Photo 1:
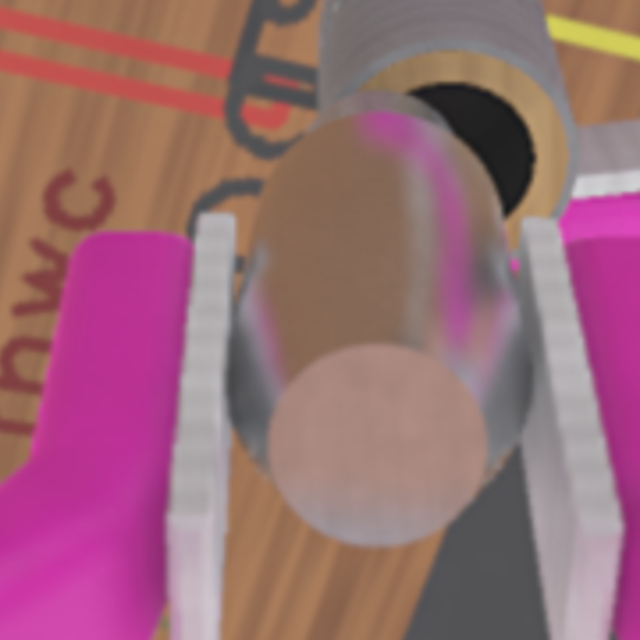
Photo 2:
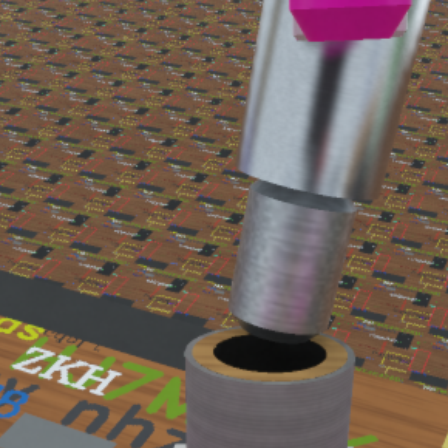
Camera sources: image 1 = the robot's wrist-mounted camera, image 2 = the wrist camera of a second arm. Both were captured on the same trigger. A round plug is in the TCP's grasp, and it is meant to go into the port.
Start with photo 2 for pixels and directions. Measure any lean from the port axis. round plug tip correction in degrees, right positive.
9.8
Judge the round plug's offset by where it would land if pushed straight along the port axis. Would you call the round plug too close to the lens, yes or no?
No
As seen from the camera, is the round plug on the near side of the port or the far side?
far
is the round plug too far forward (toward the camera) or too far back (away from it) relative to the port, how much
too far back, 4.2 mm
